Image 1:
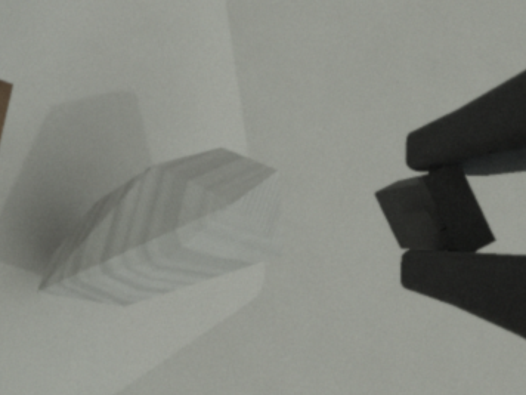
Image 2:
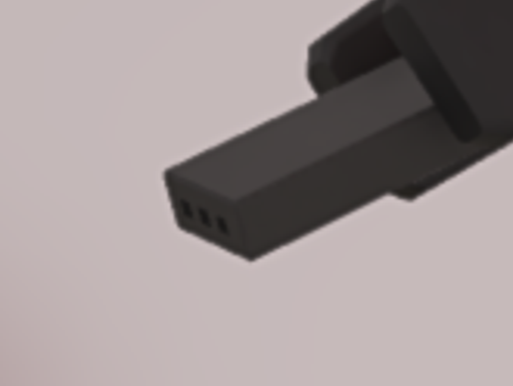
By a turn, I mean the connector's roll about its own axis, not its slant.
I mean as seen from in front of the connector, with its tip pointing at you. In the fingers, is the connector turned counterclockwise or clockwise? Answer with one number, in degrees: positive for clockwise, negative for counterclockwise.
29
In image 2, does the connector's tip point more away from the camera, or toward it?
Toward
